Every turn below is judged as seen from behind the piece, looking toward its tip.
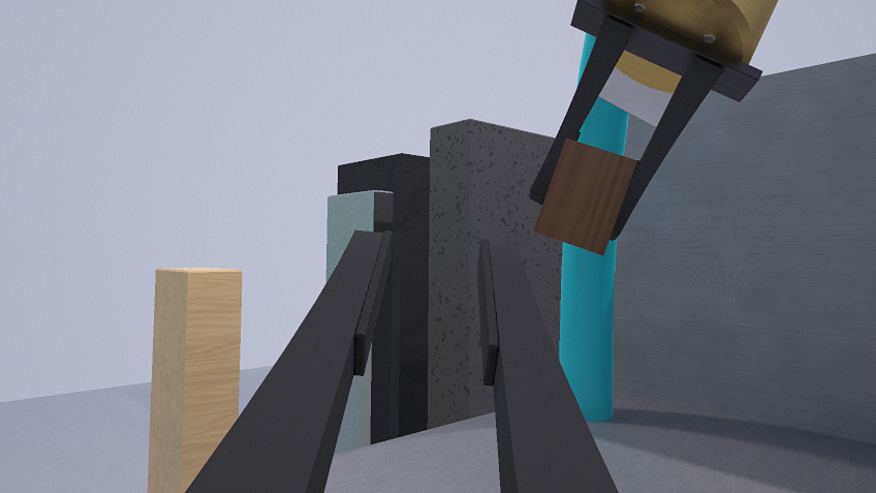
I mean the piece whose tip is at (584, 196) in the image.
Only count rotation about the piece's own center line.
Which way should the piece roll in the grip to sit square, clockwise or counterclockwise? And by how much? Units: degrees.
8° counterclockwise
